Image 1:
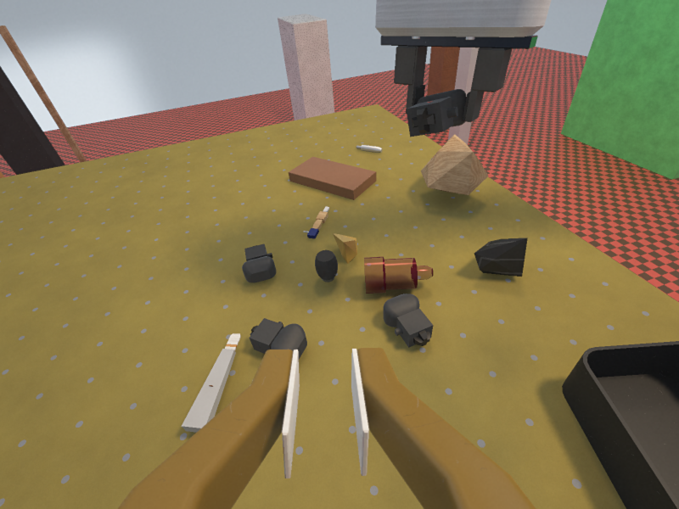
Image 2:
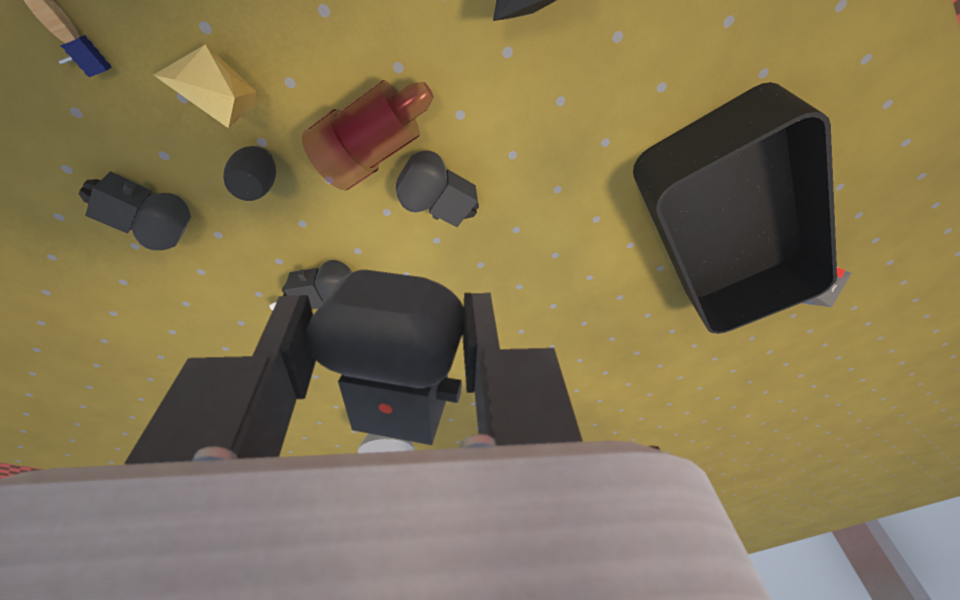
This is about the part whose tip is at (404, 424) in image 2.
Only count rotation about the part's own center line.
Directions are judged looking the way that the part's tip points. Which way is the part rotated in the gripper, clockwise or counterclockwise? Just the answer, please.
clockwise

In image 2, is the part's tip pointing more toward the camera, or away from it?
away
